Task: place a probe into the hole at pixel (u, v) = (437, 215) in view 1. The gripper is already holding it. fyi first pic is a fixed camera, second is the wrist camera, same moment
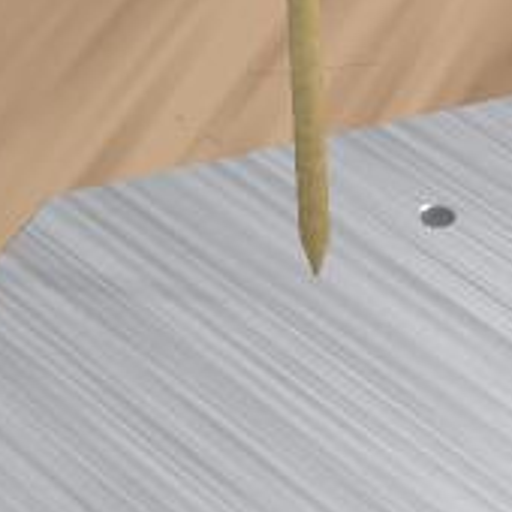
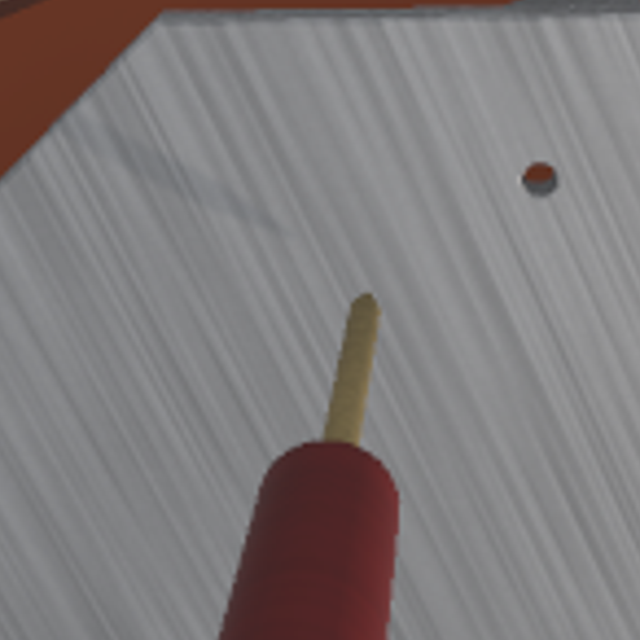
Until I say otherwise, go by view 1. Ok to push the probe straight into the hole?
No. Swing the probe's rear end 3.1° to the right and 3.8° nearer to the camera, pivoting on its tip. Move the probe 1.1 cm to the right and 1.4 cm further from the camera. Then slide it straight in.
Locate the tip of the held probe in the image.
(316, 274)
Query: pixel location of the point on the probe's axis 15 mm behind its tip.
(309, 133)
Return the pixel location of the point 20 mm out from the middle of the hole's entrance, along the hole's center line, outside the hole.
(445, 40)
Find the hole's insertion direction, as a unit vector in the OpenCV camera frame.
[0.02, 0.81, 0.59]
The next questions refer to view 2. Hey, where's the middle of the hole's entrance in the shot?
(539, 180)
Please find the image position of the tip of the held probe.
(368, 293)
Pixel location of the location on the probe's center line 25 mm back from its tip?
(343, 427)
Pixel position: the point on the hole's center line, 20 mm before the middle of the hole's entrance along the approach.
(555, 283)
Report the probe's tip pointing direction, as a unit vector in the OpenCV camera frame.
[0.02, -0.19, 0.98]
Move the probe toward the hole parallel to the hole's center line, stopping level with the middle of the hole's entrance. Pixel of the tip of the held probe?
(370, 272)
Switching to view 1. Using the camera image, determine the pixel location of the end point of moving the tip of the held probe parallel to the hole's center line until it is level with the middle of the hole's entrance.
(316, 309)
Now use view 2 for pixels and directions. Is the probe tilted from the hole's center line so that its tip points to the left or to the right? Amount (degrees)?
right, 1.3°
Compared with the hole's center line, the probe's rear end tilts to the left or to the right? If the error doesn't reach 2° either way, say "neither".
neither
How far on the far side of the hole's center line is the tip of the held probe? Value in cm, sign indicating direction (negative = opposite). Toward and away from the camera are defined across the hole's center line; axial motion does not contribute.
0.9
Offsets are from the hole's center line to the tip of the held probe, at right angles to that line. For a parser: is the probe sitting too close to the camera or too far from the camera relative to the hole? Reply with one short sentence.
It is too far from the camera.
